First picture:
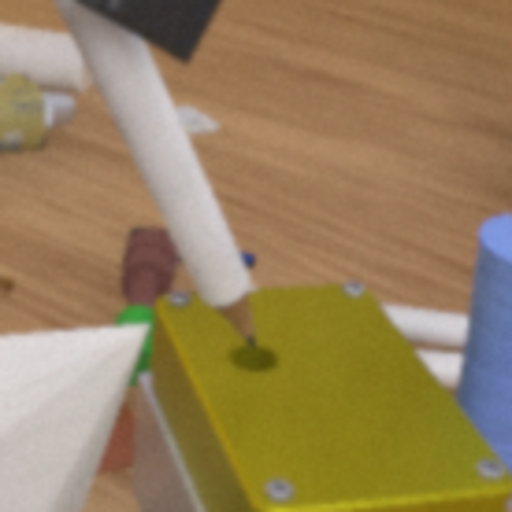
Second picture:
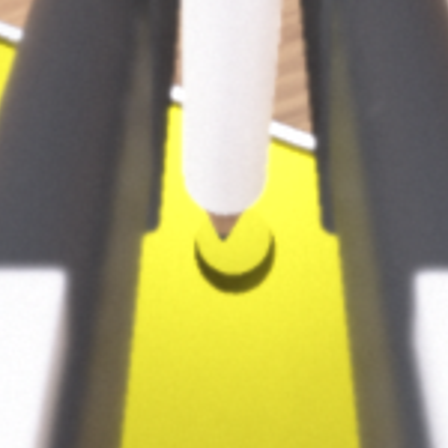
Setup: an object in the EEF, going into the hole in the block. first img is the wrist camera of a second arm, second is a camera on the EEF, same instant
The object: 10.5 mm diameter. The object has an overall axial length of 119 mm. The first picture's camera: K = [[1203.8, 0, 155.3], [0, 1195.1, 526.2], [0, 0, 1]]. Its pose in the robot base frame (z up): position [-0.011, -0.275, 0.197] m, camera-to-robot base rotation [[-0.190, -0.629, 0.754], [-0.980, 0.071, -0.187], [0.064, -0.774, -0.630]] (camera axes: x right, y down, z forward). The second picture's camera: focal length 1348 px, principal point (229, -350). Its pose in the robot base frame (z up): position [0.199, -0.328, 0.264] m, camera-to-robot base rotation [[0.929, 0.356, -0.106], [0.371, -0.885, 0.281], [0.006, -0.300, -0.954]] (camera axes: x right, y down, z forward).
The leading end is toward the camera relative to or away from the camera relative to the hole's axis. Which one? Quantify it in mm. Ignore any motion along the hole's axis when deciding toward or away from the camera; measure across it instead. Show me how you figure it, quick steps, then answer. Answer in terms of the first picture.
Leading end at (253, 345), hole at (253, 358)
Gap along the axis ≈ 4.7 mm
Pushed straight in, it lands at (251, 364)
Its miss has a component of 5.9 px toward the camera
Scale that way ≈ 2.32 px/mm
Offset = 5.9 / 2.32 = 2.5 mm
Answer: Toward, 2.5 mm
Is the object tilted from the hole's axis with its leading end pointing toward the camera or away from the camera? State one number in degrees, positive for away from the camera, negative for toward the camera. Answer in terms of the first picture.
19
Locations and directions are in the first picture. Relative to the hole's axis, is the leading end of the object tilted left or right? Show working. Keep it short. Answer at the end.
Leading end at (253, 345)
50 mm back along its center line: (171, 172)
If it were straight, that would be at (283, 120)
The difference has a component of 102.8 px left
At about 5.3 px/mm, that's 102.8 / 5.3 = 19.4 mm
Its back end leans asin(19.4 / 50) = 23° that way, so its leading end points right
Answer: Right
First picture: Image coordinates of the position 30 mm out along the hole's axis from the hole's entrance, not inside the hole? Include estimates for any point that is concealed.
(270, 233)
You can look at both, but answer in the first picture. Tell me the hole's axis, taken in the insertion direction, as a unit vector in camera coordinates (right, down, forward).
[-0.06, 0.77, 0.63]
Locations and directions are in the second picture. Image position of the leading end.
(223, 238)
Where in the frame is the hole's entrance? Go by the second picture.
(234, 249)
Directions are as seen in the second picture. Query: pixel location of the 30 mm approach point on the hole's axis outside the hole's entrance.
(237, 281)
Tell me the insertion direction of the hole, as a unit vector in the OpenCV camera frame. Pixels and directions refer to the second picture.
[-0.01, 0.30, 0.95]
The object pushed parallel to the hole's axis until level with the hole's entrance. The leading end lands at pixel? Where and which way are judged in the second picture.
(223, 234)
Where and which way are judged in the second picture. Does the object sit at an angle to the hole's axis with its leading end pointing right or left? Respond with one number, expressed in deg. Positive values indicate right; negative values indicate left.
-1
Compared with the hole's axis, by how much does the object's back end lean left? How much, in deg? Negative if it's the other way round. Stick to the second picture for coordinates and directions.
-1
